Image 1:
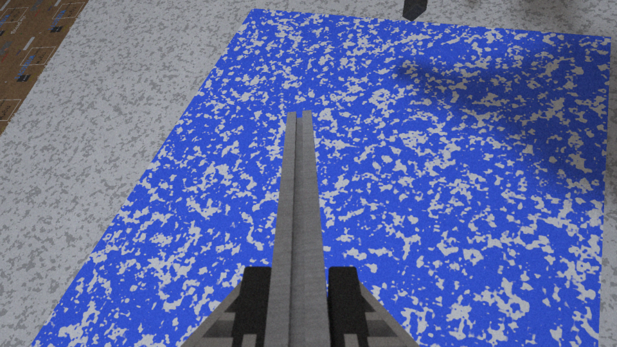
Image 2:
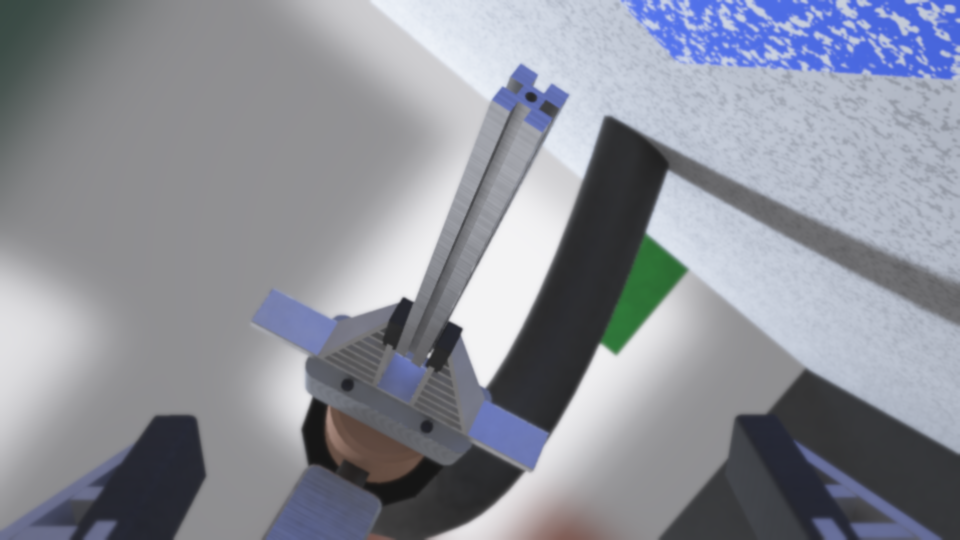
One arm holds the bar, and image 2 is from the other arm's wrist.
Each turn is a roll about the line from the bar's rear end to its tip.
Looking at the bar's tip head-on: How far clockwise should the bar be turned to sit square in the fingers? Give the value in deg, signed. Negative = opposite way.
-6
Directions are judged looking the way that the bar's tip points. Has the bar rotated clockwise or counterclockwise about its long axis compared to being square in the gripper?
counterclockwise
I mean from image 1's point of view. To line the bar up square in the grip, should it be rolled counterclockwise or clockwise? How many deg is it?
clockwise, 6°
